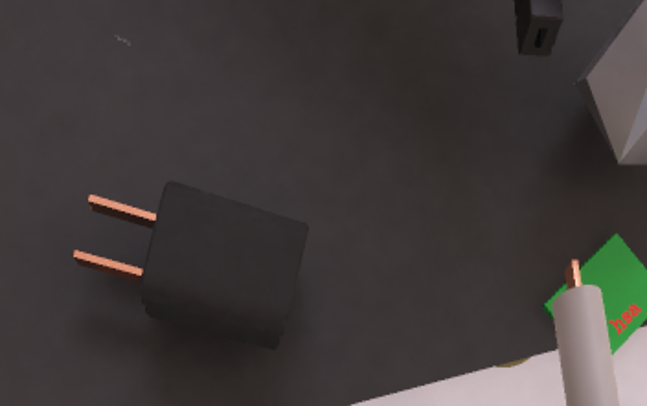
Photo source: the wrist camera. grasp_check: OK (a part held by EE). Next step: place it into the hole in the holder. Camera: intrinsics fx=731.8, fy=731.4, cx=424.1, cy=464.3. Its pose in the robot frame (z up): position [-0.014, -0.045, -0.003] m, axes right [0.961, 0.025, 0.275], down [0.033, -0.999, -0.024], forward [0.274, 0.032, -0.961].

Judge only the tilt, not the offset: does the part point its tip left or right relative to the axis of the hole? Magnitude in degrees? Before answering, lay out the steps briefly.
Tip at (571, 265)
20 mm back along its center line: (585, 361)
If it were straight, that would be at (579, 361)
The difference has a component of 6.0 px right
At about 5.42 px/mm, that's 6.0 / 5.42 = 1.1 mm
Its back end leans asin(1.1 / 20) = 3° that way, so its tip points left
So: Left, 3°
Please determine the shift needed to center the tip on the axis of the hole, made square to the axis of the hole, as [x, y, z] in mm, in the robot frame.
[-2.9, 0.2, 1.0]
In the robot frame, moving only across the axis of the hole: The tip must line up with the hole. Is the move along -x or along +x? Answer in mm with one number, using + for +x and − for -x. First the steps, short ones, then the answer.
Move right ≈ -2.0 mm, along [0.87, 0.11, 0.47]
Move to the far side ≈ -2.2 mm, along [0.48, -0.19, -0.85]
x: -2.0 × 0.87 + -2.2 × 0.48 = -2.8 mm
So: -2.8
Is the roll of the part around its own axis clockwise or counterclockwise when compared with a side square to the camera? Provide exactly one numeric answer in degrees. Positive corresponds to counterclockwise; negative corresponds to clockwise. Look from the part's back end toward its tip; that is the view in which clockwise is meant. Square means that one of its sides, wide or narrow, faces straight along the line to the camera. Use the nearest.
-23
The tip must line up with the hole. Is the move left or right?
Left
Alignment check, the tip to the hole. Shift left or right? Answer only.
Left
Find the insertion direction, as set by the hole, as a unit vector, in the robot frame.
[0.00, 0.98, -0.22]
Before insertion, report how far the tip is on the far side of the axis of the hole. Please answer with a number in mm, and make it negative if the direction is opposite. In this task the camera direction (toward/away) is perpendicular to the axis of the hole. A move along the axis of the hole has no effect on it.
2.2
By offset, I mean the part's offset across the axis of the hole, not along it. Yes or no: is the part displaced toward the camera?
No
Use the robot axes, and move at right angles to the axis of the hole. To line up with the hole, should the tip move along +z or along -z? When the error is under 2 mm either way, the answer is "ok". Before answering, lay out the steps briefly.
Move right ≈ -2.0 mm, along [0.87, 0.11, 0.47]
Move to the far side ≈ -2.2 mm, along [0.48, -0.19, -0.85]
z: -2.0 × 0.47 + -2.2 × -0.85 = 0.9 mm
So: ok
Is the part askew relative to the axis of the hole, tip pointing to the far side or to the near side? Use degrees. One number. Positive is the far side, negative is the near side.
-1
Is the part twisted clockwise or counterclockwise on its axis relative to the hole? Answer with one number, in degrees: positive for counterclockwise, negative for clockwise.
0
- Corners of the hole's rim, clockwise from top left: (539, 27), (548, 28), (541, 47), (532, 47)
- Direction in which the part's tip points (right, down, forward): [-0.09, -0.97, 0.23]
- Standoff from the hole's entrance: 52.1 mm
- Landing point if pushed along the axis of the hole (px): (550, 44)
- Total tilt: 3°
